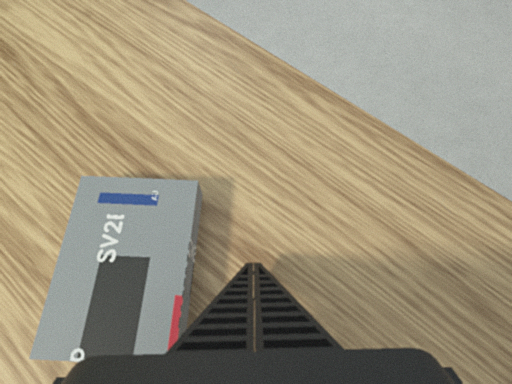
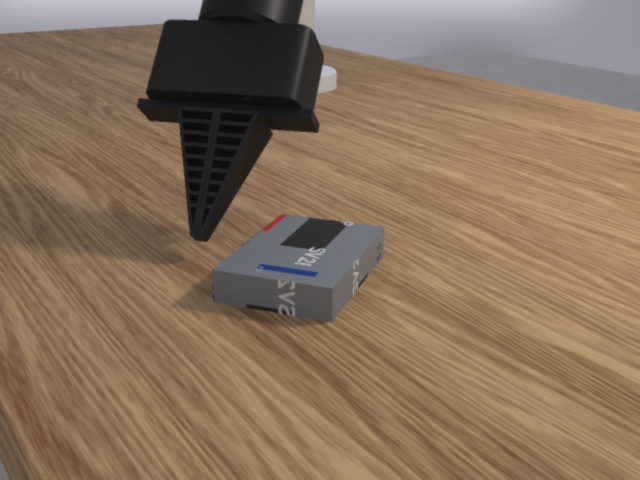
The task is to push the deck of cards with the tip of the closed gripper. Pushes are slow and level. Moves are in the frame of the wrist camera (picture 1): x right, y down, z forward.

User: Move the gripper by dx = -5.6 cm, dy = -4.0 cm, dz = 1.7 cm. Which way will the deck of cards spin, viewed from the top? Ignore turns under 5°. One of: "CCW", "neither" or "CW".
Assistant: CCW
